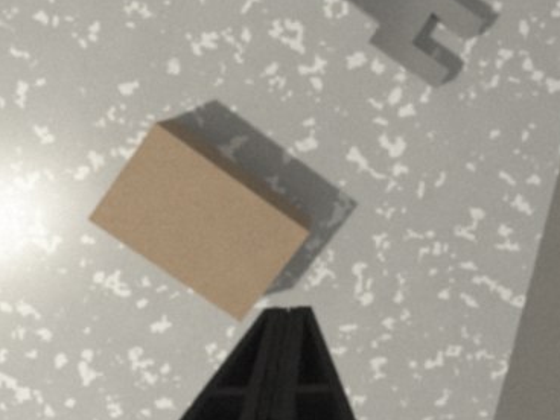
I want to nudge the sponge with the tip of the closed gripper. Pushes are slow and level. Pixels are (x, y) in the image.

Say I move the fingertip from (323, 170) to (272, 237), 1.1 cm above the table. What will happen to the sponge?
It slides, and turns clockwise by about 25° (seen from above).
